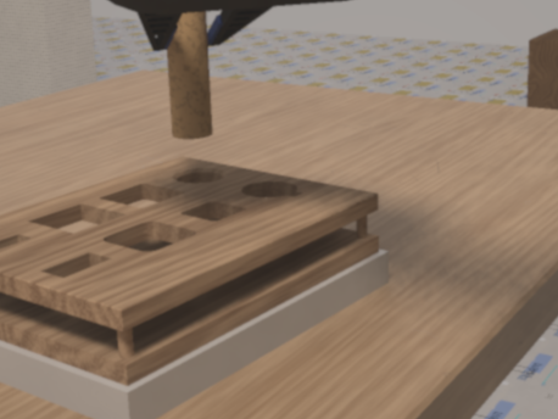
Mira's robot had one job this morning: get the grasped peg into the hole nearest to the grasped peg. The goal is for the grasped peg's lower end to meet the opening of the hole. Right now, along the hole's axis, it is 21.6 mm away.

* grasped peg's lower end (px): (192, 134)
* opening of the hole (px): (199, 175)
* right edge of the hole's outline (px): (223, 174)
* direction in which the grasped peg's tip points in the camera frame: [0.01, 0.96, 0.28]
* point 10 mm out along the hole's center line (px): (198, 155)
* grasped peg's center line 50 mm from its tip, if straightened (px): (186, 27)
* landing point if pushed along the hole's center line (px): (195, 178)
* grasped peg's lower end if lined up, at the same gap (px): (197, 131)
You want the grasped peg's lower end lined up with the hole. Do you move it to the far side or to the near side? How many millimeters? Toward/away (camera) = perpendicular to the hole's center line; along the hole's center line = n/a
far side, 5.4 mm
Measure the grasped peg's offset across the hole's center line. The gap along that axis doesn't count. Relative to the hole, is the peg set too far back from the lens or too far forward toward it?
Too far forward toward the lens, 5.4 mm.
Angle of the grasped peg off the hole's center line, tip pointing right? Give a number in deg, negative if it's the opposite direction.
0
